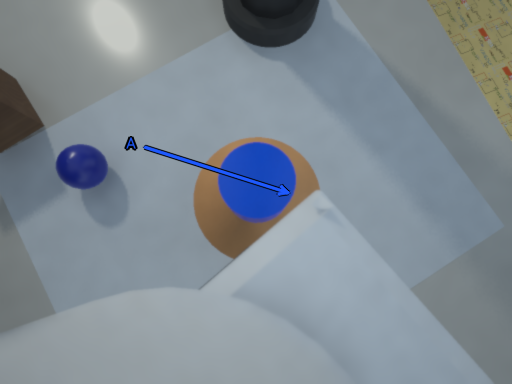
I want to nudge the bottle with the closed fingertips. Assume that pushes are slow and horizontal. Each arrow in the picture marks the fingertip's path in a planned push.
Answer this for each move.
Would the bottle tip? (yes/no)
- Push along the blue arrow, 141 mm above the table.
yes
